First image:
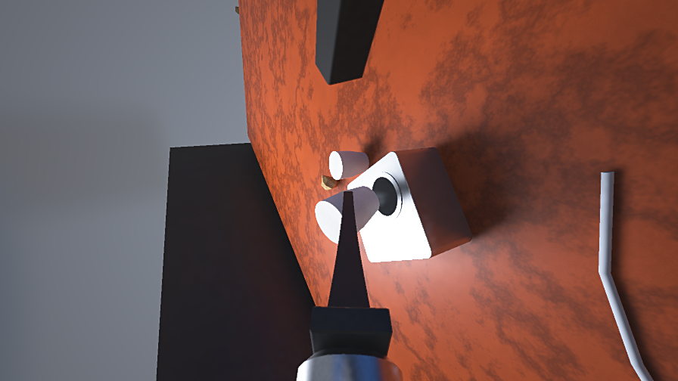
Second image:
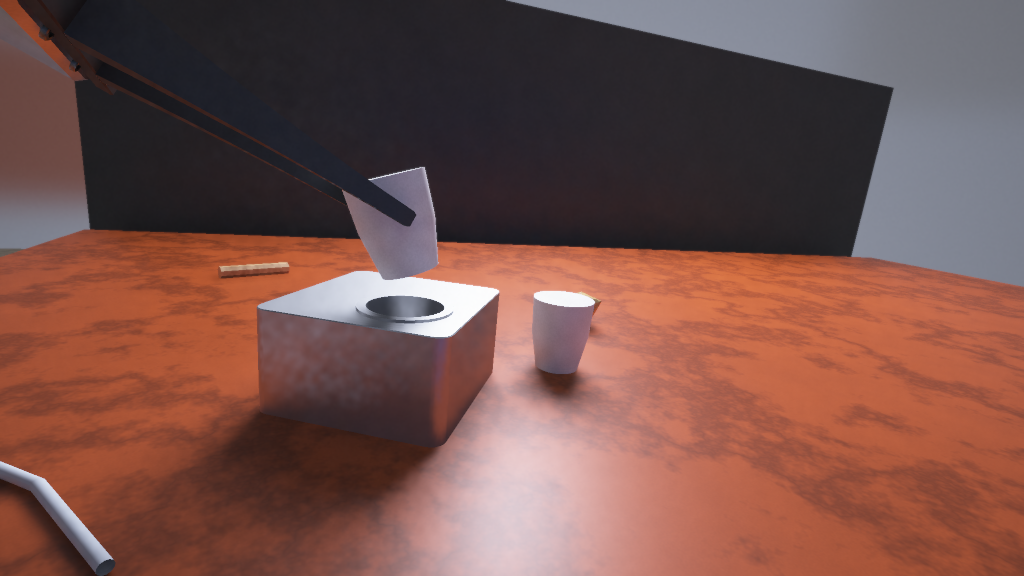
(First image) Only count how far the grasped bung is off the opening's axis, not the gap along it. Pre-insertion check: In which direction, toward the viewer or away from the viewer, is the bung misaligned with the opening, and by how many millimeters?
Away from the viewer, 2.1 mm
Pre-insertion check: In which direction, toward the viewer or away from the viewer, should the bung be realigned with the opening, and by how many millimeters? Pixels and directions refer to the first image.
Toward the viewer, 2.1 mm
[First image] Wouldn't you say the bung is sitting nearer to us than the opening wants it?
No
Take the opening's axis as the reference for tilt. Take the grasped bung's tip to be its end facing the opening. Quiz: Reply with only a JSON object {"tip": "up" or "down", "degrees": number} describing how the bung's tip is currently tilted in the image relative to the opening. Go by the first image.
{"tip": "up", "degrees": 15.4}
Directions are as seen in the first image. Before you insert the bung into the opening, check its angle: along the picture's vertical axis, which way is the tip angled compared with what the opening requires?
Up
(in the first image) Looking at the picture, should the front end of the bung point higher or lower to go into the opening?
lower
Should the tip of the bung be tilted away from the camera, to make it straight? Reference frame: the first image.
No
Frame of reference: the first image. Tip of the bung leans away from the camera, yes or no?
Yes
